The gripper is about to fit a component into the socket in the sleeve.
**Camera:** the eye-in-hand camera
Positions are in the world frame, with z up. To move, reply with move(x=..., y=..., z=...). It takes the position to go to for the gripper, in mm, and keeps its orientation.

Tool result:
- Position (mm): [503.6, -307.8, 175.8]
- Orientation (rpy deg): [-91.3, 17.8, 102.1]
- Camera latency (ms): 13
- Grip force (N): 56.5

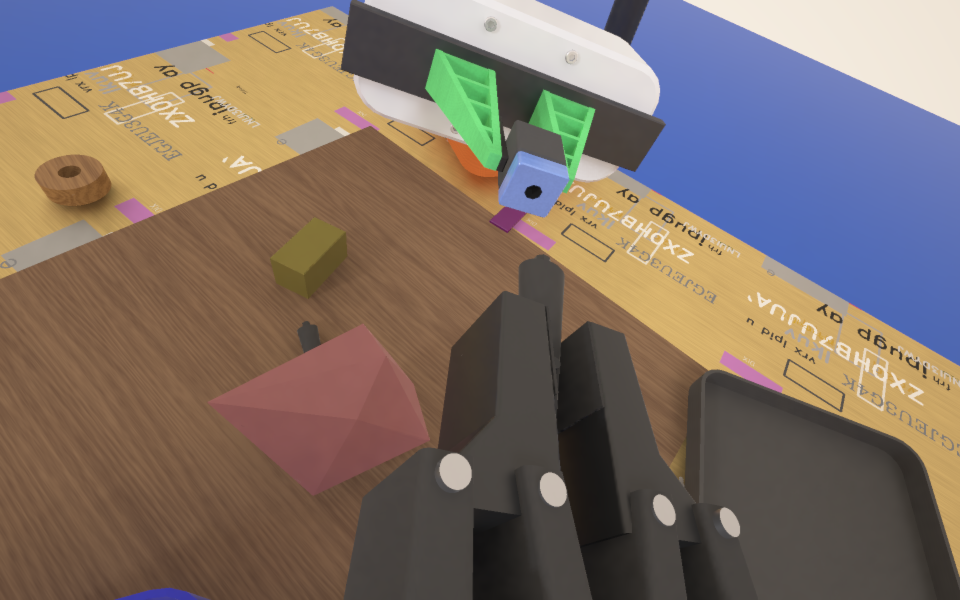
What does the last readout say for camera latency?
13 ms
